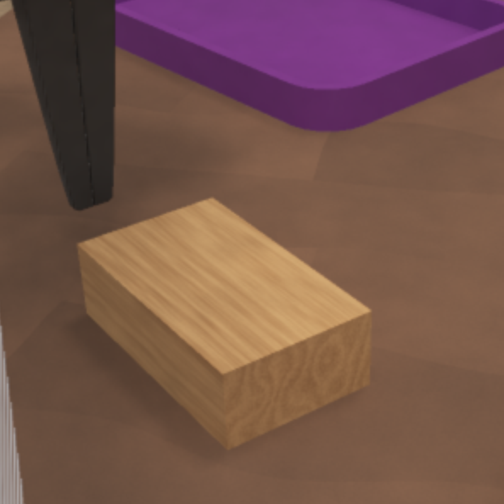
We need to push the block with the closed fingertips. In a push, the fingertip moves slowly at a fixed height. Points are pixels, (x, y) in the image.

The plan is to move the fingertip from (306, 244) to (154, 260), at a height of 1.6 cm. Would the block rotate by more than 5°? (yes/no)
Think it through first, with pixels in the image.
In the image, it goes mostly left.
The center of mass is at (219, 312). Projected to the push's height, it's at (218, 303).
The push's line passes above the center of mass.
Pushing left, above the center of mass, turns it counterclockwise.
Answer: yes
